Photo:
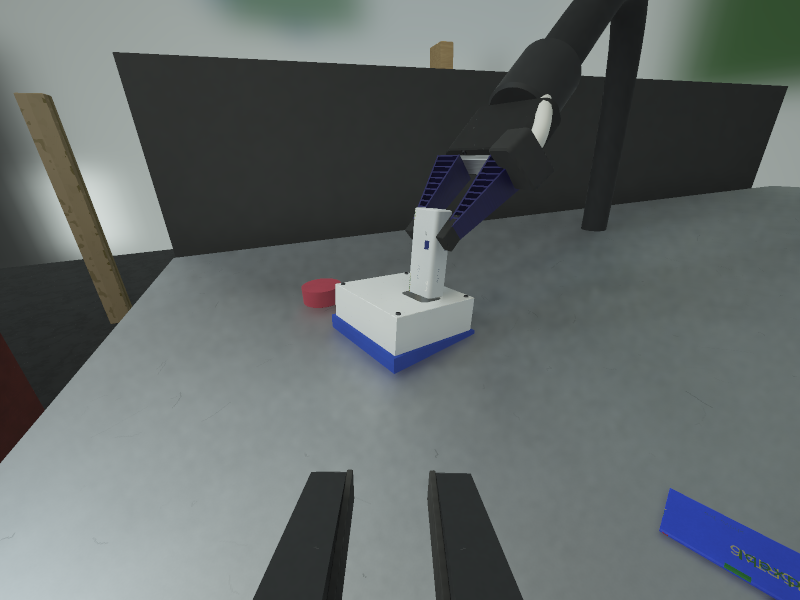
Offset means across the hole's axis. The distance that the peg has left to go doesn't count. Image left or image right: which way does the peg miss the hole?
Image right
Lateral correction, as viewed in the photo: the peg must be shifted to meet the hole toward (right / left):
Left
